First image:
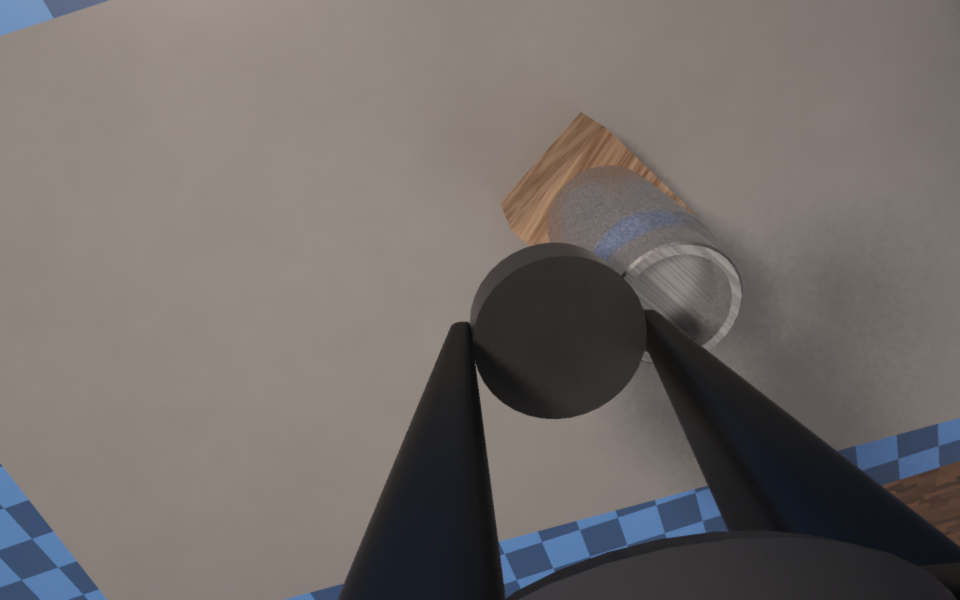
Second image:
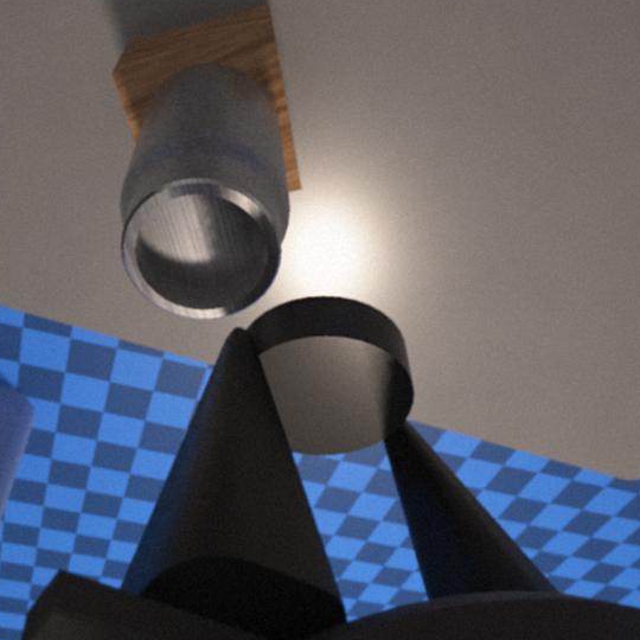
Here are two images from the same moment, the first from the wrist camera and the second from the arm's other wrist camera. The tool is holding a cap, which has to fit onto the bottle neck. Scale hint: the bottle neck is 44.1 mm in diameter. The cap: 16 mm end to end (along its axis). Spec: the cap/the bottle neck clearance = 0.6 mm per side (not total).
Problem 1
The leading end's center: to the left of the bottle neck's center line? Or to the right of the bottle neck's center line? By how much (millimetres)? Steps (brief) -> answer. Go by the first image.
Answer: Leading end at (550, 321), bottle neck at (676, 307)
Gap along the axis ≈ 11.6 mm
Pushed straight on, it lands at (543, 304)
Its miss has a component of 133.9 px to the left
Scale that way ≈ 3.1 px/mm
Offset = 133.9 / 3.1 = 43.2 mm
Answer: Left, 43.2 mm
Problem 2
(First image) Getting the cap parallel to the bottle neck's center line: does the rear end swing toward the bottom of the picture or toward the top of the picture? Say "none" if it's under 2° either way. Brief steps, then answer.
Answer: Leading end at (550, 321)
10 mm back along its center line: (556, 333)
If it were straight, that would be at (556, 336)
The difference has a component of 3.4 px toward the top of the picture
At about 3.14 px/mm, that's 3.4 / 3.14 = 1.1 mm
Its rear end leans asin(1.1 / 10) = 6° that way, so its leading end points toward the bottom of the picture
Answer: Down
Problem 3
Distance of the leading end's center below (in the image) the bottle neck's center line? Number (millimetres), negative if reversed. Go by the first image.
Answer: -2.3
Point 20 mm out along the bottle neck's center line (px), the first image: (701, 336)
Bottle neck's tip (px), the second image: (201, 255)
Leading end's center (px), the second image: (320, 360)
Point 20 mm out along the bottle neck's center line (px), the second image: (197, 297)
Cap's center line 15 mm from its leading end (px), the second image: (322, 399)
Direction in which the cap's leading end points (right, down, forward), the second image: [0.06, -0.70, 0.71]
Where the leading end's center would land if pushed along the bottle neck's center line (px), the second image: (316, 335)
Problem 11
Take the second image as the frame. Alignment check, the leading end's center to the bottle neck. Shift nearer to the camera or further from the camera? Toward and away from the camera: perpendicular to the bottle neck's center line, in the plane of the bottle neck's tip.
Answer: Nearer
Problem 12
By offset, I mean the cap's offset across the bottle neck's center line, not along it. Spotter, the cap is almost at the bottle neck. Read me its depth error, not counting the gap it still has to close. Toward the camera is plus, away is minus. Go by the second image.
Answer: -29.4 mm
